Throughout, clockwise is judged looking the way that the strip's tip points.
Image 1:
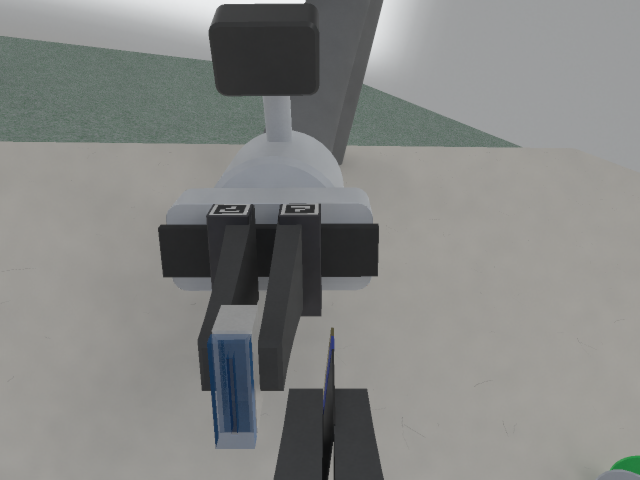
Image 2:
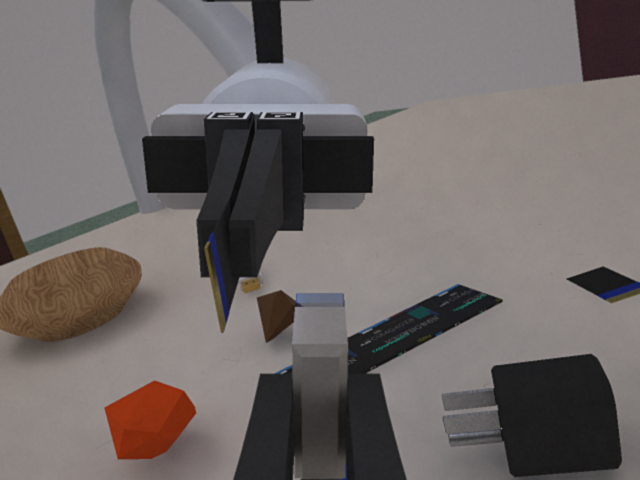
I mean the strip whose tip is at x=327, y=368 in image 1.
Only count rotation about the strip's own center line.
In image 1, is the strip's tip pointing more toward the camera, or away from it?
away
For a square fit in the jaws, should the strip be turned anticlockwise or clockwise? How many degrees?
anticlockwise, 6.5°
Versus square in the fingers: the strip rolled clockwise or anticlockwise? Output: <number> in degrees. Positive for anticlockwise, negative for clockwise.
-6.5
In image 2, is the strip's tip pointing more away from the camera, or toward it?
toward
